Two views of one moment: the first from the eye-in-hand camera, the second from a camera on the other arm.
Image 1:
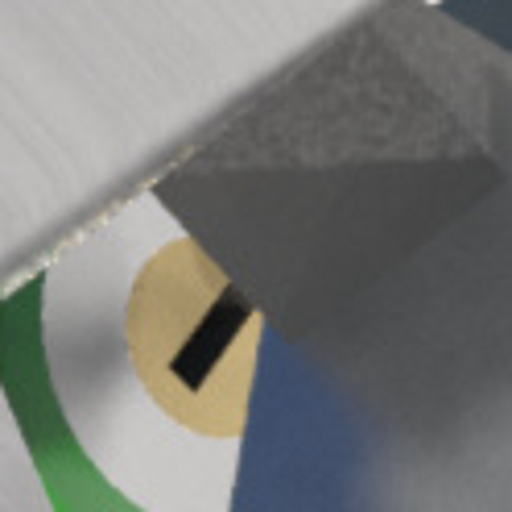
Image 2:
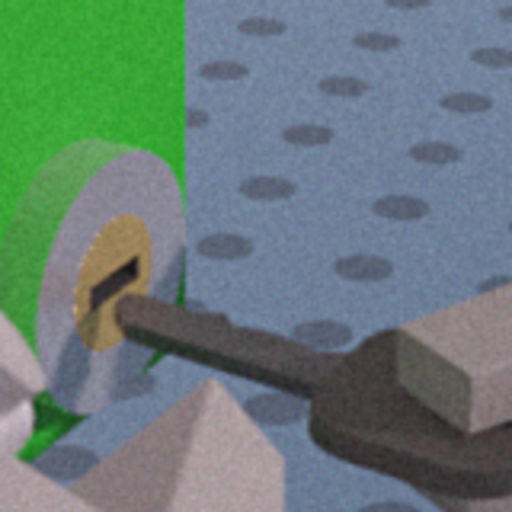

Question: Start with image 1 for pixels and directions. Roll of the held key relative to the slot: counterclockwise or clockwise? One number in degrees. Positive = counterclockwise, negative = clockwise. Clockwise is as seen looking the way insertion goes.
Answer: 0.0

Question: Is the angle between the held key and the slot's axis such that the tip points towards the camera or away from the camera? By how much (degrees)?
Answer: away, 2.7°

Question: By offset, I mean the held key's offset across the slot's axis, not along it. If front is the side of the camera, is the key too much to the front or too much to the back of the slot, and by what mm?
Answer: Too much to the back, 2 mm.

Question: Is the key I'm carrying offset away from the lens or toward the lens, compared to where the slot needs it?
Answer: It's offset away from the lens.
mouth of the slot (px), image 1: (213, 334)
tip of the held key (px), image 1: (246, 290)
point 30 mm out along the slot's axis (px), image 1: (488, 185)
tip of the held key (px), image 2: (120, 305)
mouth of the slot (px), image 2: (114, 282)
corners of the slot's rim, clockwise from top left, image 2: (88, 288), (138, 252), (138, 277), (89, 313)
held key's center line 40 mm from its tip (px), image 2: (495, 425)
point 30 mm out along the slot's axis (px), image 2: (383, 359)
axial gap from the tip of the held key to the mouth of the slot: 2 mm
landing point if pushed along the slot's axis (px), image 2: (99, 299)
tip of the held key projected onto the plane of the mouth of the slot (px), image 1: (226, 301)

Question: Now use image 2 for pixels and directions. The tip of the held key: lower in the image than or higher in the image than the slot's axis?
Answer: lower

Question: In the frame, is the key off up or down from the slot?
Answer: down
